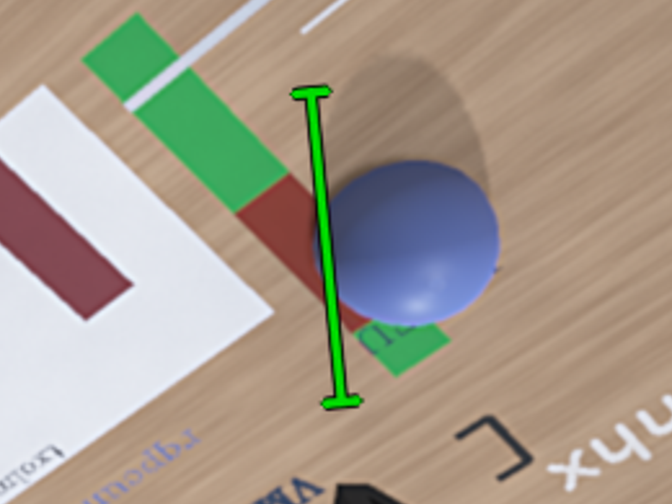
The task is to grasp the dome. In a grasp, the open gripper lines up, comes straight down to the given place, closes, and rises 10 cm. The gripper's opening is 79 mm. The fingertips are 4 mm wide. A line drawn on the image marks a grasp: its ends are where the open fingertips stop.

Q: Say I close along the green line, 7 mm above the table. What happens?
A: A finger catches its edge, and pushes it aside.
